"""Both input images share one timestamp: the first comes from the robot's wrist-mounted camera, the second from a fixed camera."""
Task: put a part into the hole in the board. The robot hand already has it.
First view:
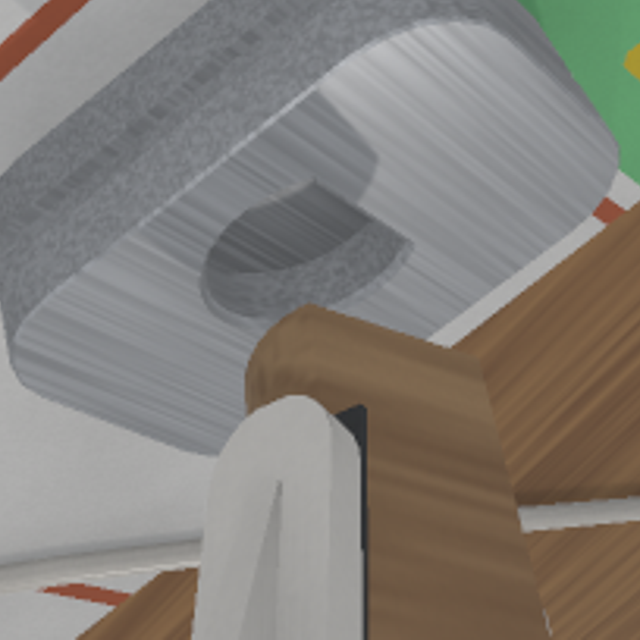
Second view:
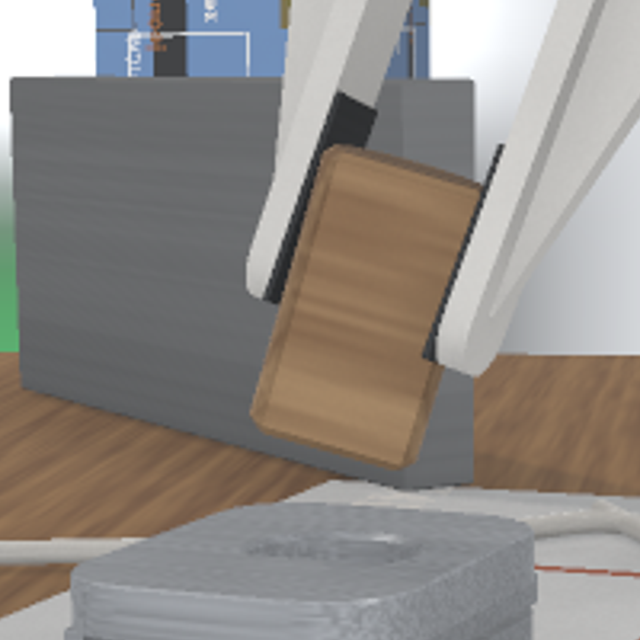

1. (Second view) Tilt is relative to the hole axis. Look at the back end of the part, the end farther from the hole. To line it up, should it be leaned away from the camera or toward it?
Away
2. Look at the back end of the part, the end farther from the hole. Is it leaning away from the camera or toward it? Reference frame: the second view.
Toward it
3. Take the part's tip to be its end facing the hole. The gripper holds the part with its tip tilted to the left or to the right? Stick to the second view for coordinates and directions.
The tip is tilted to the left.
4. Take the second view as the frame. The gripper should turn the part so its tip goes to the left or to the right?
So the tip goes to the right.
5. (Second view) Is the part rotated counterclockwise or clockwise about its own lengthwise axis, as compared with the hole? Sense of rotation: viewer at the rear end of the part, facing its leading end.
Counterclockwise
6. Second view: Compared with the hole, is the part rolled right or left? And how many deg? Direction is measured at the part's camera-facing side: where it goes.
23° right
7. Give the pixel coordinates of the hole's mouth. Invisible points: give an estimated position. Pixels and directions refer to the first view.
(313, 254)
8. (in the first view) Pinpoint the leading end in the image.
(361, 366)
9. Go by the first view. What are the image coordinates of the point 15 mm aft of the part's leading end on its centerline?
(381, 495)
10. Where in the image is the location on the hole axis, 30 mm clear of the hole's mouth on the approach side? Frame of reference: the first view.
(418, 511)
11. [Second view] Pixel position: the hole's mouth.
(332, 548)
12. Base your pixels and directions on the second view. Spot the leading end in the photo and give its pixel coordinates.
(330, 444)
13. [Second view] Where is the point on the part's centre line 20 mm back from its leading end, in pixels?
(372, 303)
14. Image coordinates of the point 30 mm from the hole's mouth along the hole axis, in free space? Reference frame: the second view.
(330, 330)
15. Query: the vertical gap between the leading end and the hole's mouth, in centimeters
1.45
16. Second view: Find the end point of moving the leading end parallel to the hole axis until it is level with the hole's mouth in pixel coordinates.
(332, 548)
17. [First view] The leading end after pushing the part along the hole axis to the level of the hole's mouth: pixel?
(314, 253)
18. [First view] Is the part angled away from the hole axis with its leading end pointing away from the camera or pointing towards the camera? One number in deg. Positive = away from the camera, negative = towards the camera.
+13
